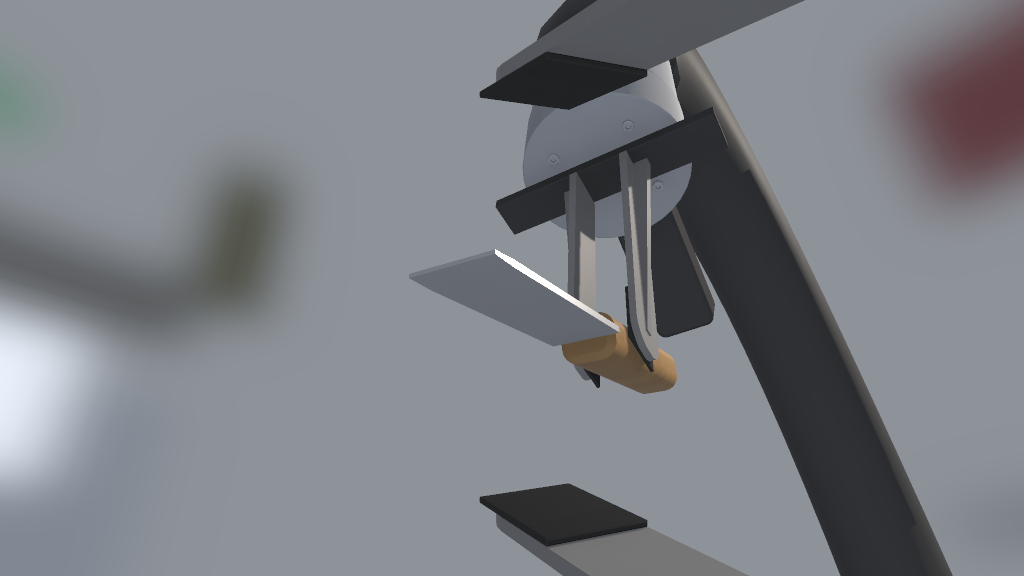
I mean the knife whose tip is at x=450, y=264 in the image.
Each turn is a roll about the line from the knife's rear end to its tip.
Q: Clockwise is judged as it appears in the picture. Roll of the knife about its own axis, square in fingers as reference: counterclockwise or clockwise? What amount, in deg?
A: 6° clockwise

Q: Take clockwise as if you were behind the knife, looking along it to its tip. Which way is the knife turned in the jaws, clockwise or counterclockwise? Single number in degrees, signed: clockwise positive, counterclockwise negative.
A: -6
